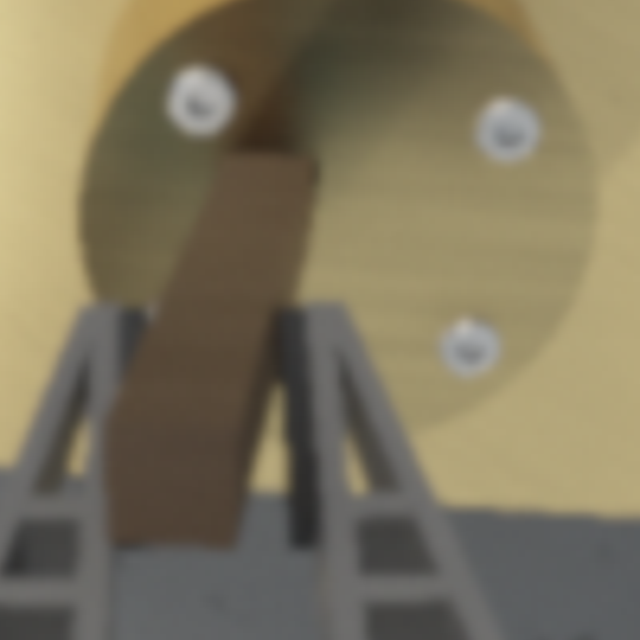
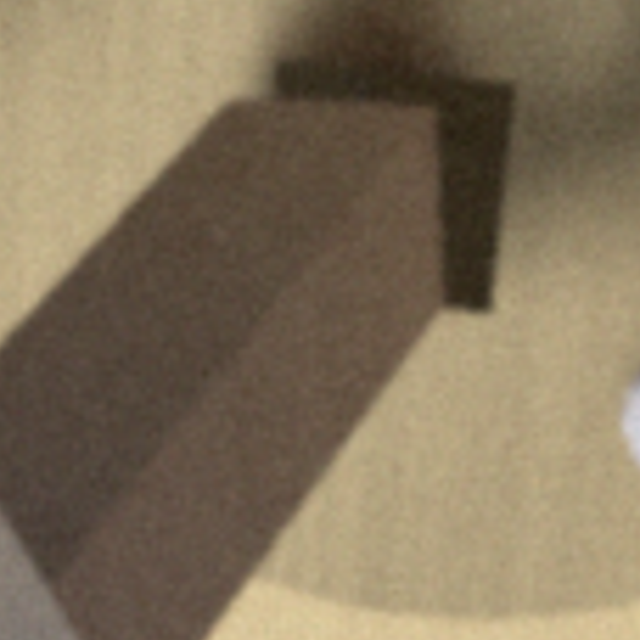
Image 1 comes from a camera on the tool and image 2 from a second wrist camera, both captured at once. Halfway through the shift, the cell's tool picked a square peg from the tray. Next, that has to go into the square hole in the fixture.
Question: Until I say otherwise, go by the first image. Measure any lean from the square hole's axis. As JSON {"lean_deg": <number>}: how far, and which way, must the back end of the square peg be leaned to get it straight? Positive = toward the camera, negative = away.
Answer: {"lean_deg": -9}
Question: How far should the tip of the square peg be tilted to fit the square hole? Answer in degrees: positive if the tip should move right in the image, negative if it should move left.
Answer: -6°
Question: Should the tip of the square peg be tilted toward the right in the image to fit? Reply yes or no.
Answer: no
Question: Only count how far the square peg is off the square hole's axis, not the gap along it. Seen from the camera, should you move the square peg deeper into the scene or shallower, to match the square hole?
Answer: Deeper
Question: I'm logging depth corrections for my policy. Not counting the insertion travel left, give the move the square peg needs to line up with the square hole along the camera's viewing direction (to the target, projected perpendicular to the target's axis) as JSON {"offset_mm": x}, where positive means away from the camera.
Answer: {"offset_mm": 2}
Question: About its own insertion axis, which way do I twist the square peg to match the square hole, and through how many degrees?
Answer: Clockwise, through 6 degrees.
